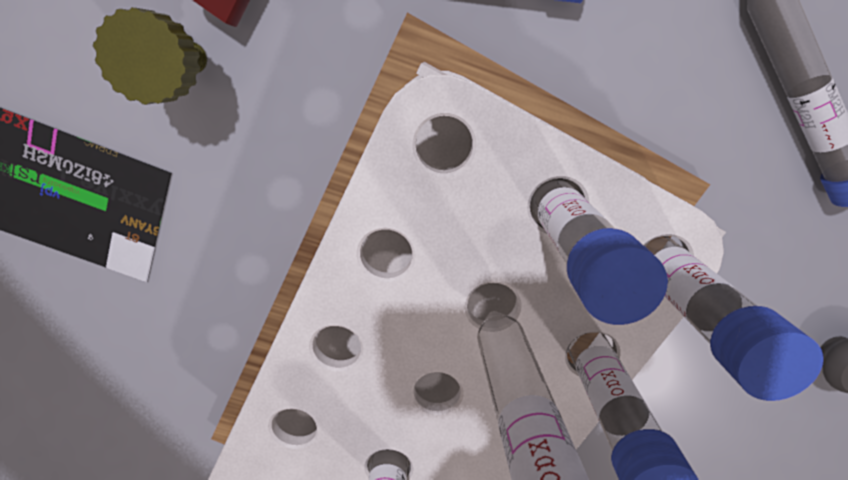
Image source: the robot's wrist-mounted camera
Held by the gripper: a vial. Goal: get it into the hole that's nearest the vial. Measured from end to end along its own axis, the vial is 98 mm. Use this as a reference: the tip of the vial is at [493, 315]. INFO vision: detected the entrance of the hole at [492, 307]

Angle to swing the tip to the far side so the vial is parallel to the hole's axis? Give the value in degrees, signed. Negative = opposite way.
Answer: -1
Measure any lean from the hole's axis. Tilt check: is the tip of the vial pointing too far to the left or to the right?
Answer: left
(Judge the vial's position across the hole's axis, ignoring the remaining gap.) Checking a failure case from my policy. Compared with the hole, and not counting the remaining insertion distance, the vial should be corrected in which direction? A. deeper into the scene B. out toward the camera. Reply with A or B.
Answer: B
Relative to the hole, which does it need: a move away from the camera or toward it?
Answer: toward
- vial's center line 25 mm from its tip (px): [508, 360]
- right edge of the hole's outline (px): [518, 302]
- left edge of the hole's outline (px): [467, 312]
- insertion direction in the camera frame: [0.02, -0.35, 0.94]
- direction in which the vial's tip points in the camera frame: [-0.03, -0.33, 0.94]
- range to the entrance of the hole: 16.0 cm
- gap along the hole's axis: 4.1 mm
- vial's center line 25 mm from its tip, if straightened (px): [503, 362]
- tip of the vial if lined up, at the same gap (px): [494, 313]
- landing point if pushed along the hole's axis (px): [492, 309]
